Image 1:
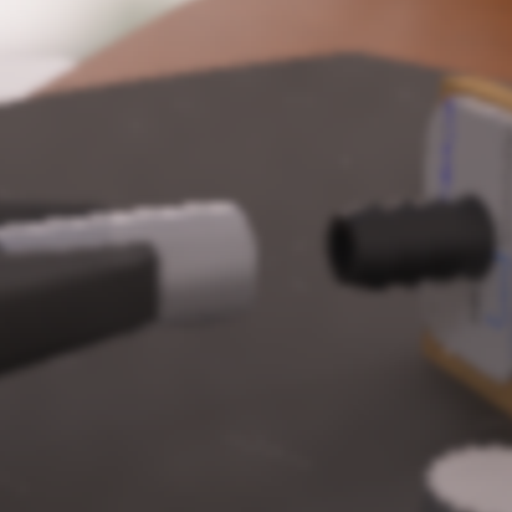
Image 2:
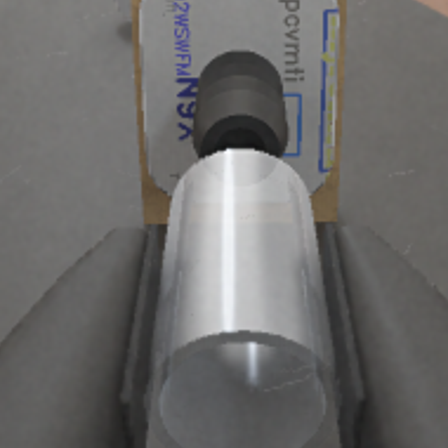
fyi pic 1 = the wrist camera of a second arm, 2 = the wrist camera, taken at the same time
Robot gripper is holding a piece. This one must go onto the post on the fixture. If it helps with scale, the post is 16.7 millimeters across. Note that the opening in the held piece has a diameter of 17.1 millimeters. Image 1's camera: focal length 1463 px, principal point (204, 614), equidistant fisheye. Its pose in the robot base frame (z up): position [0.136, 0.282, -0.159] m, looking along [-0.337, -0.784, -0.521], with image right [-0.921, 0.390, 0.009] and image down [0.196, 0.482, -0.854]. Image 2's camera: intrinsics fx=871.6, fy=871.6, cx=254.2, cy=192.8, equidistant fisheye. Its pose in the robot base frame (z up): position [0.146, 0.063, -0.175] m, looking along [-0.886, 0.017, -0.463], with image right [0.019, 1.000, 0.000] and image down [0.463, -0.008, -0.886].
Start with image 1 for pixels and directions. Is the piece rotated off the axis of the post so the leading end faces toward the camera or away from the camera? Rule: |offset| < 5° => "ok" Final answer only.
ok

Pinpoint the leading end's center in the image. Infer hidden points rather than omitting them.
(234, 261)

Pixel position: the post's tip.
(342, 250)

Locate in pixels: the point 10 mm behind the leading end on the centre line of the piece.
(180, 268)

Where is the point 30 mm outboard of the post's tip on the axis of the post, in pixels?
(184, 268)

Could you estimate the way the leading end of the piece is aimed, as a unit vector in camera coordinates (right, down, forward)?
[0.92, -0.19, 0.34]

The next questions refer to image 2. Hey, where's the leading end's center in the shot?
(240, 212)

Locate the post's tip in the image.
(240, 151)

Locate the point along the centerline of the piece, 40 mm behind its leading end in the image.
(242, 397)

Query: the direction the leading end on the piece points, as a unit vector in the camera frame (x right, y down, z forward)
[-0.02, -0.46, 0.89]

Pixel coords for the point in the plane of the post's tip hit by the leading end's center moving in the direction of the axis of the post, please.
(240, 150)

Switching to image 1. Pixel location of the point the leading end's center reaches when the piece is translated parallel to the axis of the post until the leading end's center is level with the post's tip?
(342, 250)
